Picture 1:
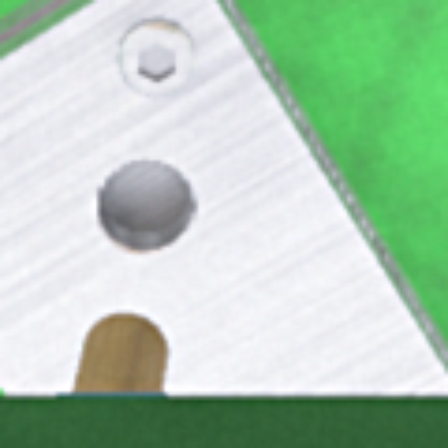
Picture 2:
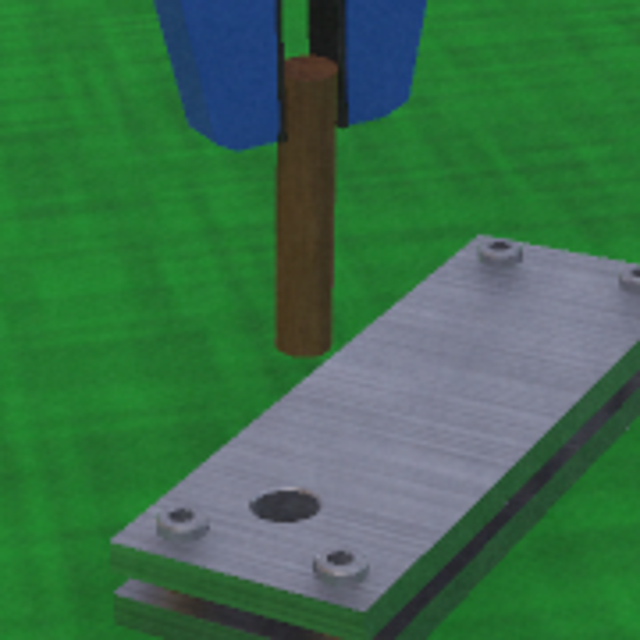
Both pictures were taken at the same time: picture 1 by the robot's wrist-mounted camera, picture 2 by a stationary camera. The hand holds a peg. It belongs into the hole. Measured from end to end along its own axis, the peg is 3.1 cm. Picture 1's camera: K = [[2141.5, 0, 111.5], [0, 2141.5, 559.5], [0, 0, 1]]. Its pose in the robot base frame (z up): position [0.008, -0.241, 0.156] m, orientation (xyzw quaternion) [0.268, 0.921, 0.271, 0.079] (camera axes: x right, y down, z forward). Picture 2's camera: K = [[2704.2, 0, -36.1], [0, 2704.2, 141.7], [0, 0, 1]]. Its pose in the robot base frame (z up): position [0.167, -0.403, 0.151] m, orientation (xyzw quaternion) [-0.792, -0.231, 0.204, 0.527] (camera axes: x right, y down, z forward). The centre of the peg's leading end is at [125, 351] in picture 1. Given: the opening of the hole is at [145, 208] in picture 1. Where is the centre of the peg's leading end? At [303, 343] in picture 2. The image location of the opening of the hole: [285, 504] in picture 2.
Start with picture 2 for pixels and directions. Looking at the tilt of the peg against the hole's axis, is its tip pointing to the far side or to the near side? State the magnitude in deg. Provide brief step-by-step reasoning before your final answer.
If it were straight, the peg would be seen about 64° from end-on
It's seen about 59° from end-on
Its rear end leans 64 - 59 = 5° to the near side, so its tip points to the far side
Answer: 5° to the far side
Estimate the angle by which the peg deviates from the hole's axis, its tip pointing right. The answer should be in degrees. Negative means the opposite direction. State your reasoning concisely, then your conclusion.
Tip at [303, 343]
30 mm back along its center line: [307, 77]
If it were straight, that would be at [292, 67]
The difference has a component of 14.2 px right
At about 10.33 px/mm, that's 14.2 / 10.33 = 1.4 mm
Its rear end leans asin(1.4 / 30) = 3° that way, so its tip points left
Answer: -3
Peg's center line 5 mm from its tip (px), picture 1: [118, 386]
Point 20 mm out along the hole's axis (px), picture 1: [149, 331]
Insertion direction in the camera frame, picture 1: [0.00, -0.54, 0.84]
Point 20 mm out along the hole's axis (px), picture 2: [278, 332]
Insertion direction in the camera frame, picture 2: [0.08, 0.93, 0.36]
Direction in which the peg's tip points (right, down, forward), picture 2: [0.04, 0.89, 0.45]
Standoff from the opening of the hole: 18.9 mm
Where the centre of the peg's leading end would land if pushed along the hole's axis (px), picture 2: [309, 506]
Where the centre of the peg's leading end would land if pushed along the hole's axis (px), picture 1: [124, 233]
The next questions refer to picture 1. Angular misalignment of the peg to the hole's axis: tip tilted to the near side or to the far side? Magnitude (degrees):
0°
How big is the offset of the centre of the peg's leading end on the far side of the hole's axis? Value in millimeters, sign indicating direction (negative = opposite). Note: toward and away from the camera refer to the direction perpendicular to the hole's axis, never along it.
+2.0
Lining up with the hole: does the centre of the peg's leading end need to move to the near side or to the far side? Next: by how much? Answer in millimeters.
2.0 mm to the near side
